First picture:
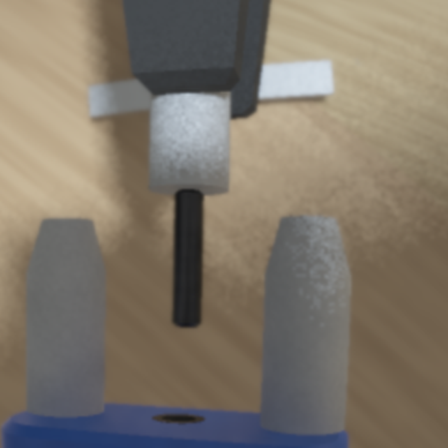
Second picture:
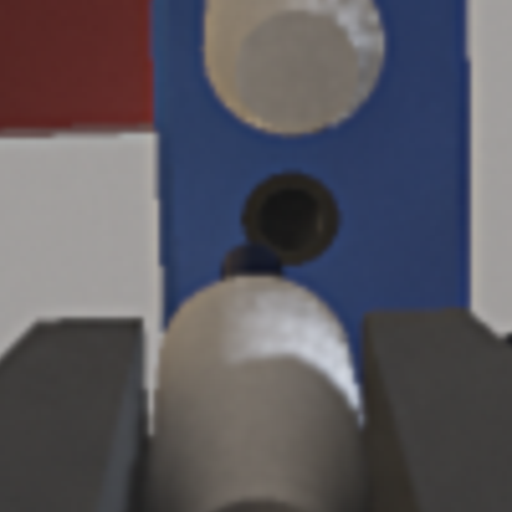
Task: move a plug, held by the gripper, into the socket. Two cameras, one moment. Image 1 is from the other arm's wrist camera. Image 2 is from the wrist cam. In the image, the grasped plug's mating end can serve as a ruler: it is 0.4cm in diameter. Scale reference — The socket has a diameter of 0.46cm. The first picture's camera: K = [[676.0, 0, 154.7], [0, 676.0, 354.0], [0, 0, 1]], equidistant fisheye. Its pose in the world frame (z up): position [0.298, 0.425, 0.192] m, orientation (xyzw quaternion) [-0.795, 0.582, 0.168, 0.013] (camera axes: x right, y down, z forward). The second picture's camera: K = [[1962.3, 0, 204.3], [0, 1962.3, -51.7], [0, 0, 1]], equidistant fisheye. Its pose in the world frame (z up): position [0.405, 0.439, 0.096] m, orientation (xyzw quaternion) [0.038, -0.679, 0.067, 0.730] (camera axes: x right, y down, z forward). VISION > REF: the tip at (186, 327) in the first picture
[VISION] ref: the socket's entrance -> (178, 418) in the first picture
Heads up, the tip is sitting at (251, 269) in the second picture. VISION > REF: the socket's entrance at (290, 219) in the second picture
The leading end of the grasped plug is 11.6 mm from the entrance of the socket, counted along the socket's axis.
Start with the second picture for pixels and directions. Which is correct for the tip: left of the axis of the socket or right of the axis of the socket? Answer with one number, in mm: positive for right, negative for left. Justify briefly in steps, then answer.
Tip at (251, 269), socket at (290, 219)
Gap along the axis ≈ 11.6 mm
Pushed straight in, it lands at (250, 219)
Its miss has a component of 40.4 px left
Scale that way ≈ 14.35 px/mm
Offset = 40.4 / 14.35 = 2.8 mm
Answer: -2.8
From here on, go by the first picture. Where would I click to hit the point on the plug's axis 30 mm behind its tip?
(190, 102)
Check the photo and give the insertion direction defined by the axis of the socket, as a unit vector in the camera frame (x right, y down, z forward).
[-0.02, 1.00, 0.09]
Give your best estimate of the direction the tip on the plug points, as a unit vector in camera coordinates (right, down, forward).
[-0.02, 1.00, 0.09]
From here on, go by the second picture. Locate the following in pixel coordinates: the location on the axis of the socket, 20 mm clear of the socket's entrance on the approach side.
(299, 310)
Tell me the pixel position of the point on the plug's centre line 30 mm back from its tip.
(256, 450)
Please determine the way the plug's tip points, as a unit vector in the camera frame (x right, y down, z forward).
[0.02, -0.14, 0.99]
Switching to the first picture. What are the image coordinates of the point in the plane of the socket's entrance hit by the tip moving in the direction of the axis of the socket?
(184, 414)
